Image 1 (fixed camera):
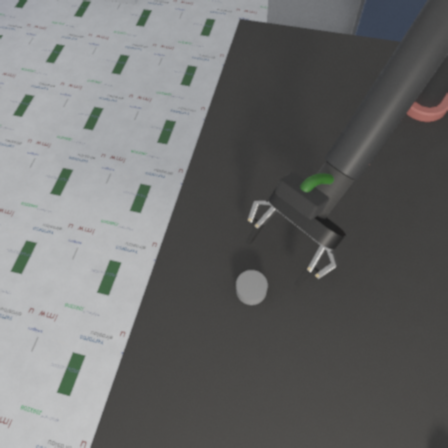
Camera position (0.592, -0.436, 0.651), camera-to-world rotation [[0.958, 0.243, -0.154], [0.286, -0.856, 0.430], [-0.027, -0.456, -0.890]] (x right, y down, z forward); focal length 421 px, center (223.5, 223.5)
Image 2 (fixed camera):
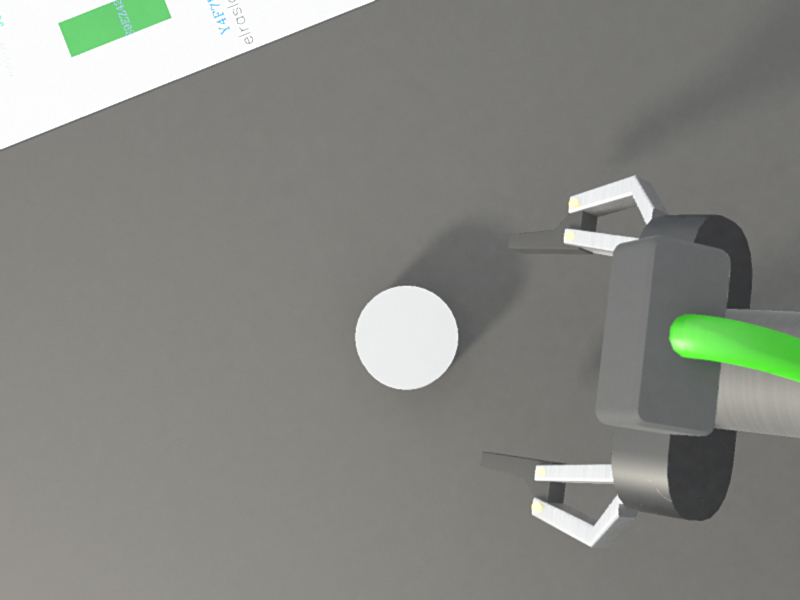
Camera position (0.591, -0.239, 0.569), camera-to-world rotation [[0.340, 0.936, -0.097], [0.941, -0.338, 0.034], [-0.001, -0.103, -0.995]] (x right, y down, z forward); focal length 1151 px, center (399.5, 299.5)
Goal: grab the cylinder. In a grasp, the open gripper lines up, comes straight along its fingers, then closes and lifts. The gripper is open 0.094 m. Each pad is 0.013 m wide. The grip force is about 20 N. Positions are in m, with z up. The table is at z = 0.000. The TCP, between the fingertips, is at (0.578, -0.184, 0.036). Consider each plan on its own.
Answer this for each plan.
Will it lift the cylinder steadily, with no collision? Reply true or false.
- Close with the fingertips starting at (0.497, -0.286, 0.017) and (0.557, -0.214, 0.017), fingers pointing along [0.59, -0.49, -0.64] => false
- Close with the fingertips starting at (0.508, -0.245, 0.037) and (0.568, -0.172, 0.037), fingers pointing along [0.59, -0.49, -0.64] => false
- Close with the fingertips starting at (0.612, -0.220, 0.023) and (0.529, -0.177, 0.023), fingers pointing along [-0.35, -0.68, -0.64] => false
